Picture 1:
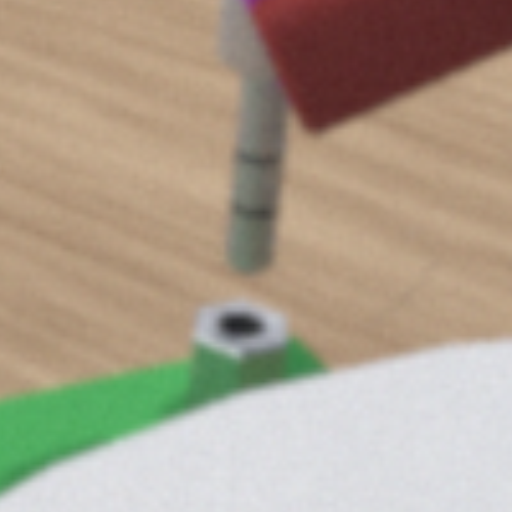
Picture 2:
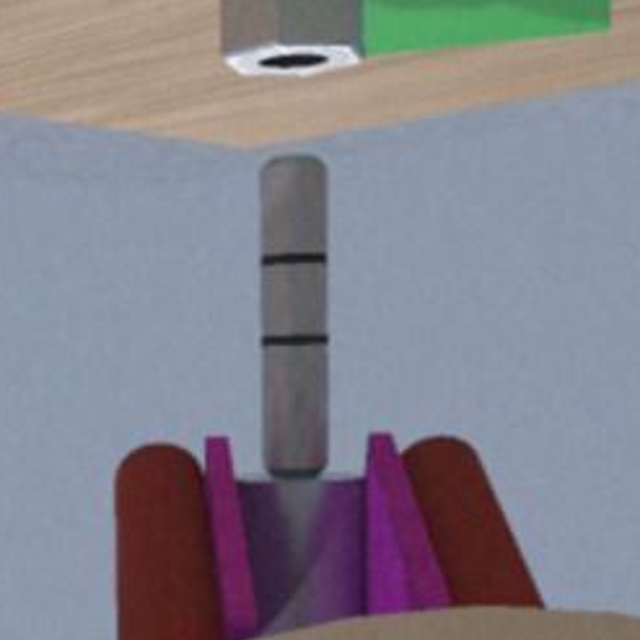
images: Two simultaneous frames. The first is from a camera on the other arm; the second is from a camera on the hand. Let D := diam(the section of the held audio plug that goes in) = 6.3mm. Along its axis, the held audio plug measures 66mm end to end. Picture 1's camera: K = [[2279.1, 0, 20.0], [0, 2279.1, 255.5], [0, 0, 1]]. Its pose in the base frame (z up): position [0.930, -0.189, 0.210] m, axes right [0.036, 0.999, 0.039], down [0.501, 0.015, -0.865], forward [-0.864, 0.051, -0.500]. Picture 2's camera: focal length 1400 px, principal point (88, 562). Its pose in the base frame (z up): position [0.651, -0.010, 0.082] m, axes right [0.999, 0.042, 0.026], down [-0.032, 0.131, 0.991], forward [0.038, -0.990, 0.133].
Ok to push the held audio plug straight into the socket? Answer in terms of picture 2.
Yes. It's lined up and straight, so push it straight in.
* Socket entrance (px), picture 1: (241, 325)
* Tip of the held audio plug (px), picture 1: (248, 266)
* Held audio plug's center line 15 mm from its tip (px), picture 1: (258, 164)
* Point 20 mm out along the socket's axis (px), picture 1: (255, 191)
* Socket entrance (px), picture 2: (293, 60)
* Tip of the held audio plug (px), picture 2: (293, 158)
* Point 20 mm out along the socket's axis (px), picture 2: (294, 278)
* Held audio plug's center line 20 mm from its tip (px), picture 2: (294, 372)
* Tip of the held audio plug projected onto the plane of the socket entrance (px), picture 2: (292, 60)
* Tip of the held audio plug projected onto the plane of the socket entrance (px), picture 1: (242, 325)

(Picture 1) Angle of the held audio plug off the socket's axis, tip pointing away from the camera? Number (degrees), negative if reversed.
0

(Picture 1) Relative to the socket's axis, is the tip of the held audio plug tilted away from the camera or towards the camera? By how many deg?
0 degrees

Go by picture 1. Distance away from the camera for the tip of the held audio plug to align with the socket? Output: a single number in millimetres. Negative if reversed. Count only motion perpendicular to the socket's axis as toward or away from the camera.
-0.1

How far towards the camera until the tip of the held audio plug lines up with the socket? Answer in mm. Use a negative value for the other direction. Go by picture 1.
0.1
